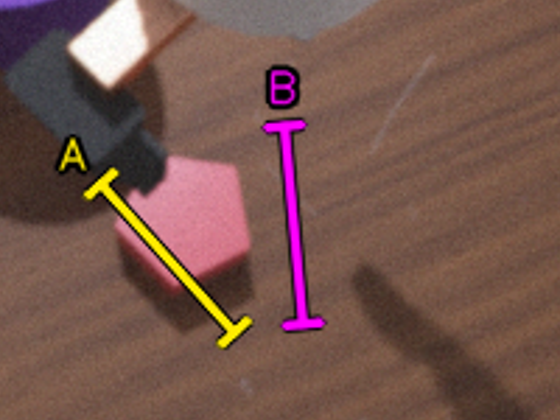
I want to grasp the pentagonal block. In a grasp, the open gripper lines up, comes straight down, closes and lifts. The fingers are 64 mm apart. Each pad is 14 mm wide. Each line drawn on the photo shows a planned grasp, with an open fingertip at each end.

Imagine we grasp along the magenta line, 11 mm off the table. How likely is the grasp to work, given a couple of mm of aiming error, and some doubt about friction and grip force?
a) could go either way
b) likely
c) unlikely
c
